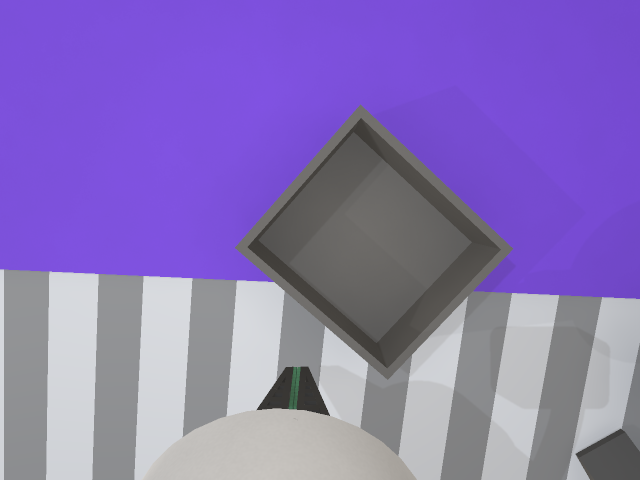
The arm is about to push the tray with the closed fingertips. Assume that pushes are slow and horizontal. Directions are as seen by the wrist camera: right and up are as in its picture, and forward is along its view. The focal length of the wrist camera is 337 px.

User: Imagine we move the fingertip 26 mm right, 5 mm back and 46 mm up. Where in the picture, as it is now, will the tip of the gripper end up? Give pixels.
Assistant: (350, 282)

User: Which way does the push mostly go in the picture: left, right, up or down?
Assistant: up

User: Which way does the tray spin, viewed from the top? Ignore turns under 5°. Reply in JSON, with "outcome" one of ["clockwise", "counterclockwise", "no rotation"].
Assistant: {"outcome": "no rotation"}

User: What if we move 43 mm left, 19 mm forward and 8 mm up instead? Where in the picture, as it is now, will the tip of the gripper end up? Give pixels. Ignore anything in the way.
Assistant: (219, 346)

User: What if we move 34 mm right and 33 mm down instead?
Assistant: (366, 443)

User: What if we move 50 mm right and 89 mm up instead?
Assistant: (399, 193)

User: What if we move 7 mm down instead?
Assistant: (297, 390)
